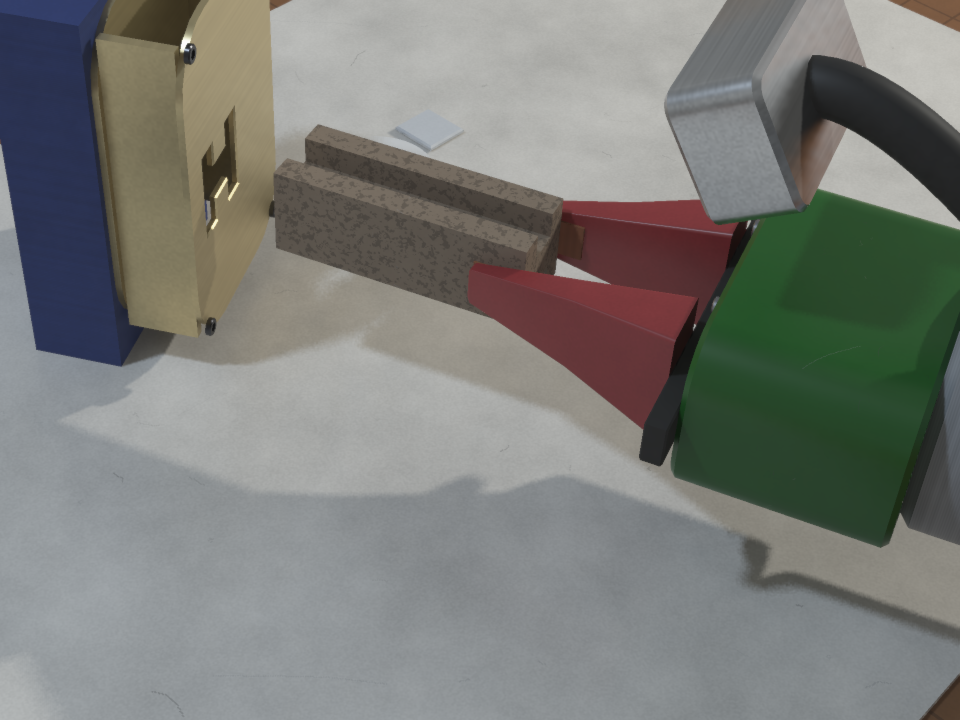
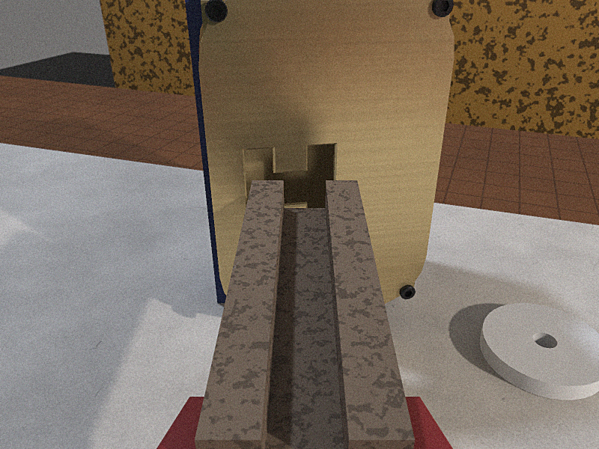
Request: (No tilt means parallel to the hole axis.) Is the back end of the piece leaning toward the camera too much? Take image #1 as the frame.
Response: Yes
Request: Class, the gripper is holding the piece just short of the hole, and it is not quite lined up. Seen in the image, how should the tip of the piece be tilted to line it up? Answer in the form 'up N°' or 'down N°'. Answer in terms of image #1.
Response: down 7°
